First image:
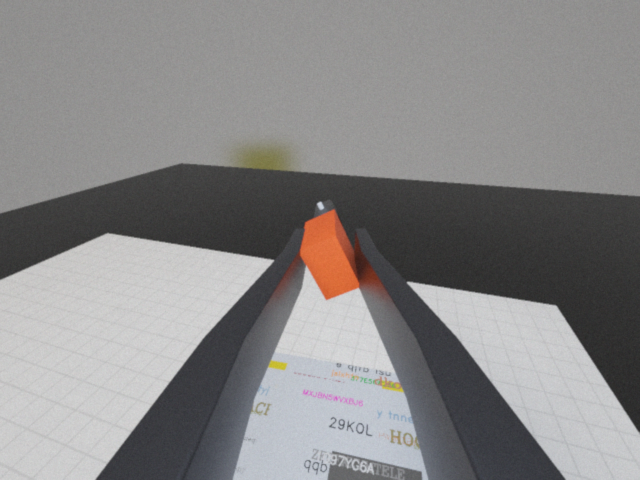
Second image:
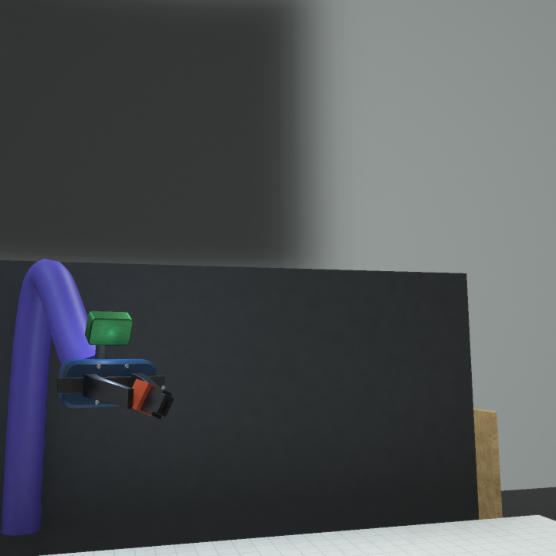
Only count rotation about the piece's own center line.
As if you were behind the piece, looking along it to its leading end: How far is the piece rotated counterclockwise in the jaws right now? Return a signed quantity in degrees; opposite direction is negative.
25
